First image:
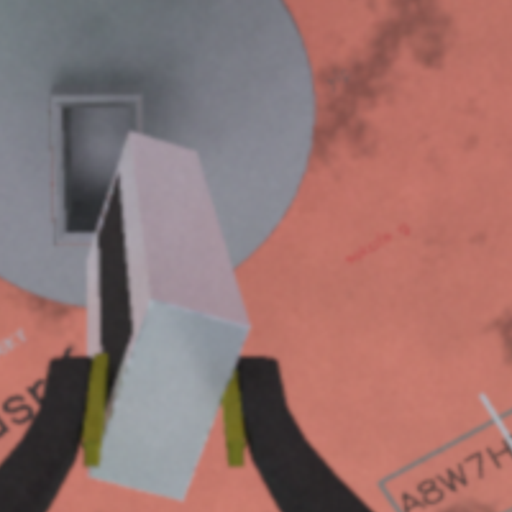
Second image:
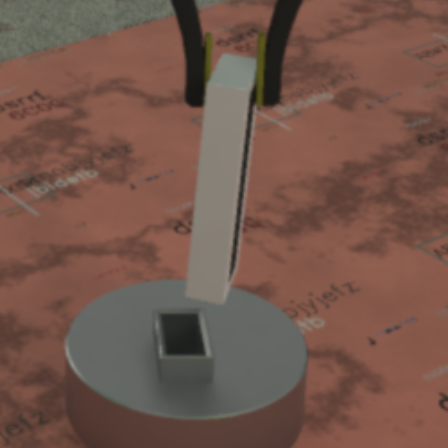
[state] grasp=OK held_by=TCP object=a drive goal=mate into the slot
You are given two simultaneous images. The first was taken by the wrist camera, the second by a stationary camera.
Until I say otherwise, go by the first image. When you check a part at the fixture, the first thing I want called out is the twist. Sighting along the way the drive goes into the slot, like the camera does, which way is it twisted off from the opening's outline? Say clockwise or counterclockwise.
clockwise
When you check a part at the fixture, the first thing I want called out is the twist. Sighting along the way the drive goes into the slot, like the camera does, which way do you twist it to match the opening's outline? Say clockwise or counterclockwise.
counterclockwise
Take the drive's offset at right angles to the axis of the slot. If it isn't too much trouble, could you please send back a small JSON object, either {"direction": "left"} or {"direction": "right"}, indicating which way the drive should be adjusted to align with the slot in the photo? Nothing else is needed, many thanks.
{"direction": "left"}
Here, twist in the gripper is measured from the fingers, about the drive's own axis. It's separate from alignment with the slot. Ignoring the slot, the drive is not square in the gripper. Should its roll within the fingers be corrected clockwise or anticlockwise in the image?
Anticlockwise
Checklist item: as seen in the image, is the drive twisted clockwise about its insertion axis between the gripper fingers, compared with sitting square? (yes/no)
Yes
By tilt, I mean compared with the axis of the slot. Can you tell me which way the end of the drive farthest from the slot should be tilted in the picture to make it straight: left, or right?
Left
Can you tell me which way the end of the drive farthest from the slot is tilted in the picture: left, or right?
Right
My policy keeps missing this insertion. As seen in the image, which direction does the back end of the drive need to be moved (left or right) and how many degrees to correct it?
Left, 3 degrees
